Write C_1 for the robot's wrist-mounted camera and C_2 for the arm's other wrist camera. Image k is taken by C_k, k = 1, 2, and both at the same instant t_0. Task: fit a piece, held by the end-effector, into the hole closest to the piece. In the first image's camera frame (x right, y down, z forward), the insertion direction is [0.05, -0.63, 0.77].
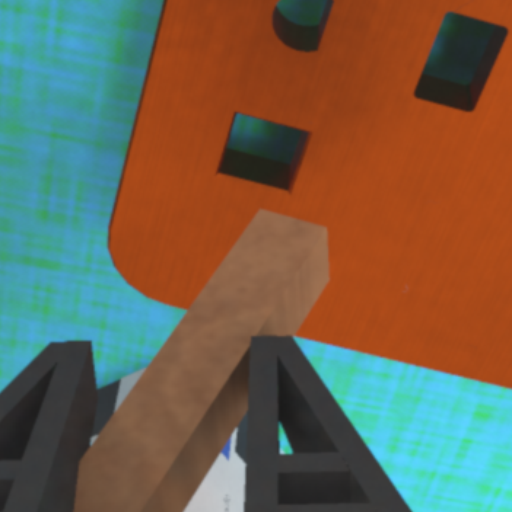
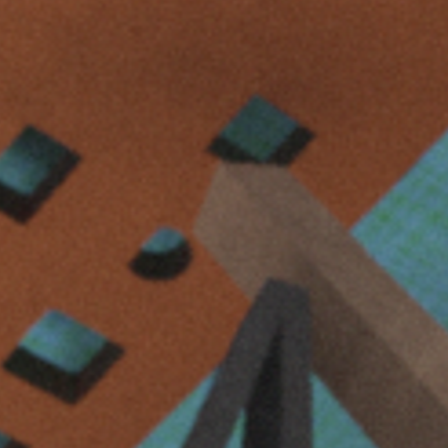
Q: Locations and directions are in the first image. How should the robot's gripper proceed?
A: Swing the piece's rear end 23° right and 10° closer to the camera, pivoting on its leading end. Roll it 17° clockwise, as seen from its rear end. Shift the piece 4.0 mm left and 1.2 mm closer to the camera. Then guide it straight in.
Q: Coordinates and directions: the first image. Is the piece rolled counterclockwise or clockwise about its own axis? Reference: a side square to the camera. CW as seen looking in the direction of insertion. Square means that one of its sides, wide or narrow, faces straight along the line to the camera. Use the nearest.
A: counterclockwise
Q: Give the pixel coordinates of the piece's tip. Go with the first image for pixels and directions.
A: (295, 244)
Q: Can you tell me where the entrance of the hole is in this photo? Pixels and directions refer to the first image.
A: (263, 154)
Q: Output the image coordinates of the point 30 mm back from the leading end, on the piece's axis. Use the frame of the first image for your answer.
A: (144, 470)
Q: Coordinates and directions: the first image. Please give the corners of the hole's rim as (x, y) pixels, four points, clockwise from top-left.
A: (236, 114), (309, 133), (288, 192), (218, 174)
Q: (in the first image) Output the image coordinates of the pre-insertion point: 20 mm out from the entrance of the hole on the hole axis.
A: (251, 269)
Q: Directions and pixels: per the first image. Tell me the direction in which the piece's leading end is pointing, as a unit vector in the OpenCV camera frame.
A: [0.44, -0.67, 0.60]
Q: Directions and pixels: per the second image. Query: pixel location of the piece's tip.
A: (239, 199)
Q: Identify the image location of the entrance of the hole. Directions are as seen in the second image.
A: (261, 144)
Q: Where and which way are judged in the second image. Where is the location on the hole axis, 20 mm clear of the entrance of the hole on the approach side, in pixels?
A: (278, 264)
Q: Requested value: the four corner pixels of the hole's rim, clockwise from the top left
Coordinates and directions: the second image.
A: (255, 95), (318, 137), (267, 191), (204, 151)
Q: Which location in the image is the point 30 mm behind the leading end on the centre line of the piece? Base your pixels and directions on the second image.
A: (425, 403)
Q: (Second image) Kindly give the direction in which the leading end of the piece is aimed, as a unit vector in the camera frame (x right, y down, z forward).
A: [-0.52, -0.49, 0.70]
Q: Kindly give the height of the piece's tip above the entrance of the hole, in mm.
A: 13.9 mm
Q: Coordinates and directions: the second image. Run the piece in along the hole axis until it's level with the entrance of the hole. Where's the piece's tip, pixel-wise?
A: (230, 119)
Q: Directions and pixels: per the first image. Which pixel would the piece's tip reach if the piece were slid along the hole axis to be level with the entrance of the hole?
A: (299, 167)
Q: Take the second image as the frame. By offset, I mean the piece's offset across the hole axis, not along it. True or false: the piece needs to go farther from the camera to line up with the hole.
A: True
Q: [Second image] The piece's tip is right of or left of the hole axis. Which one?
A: left
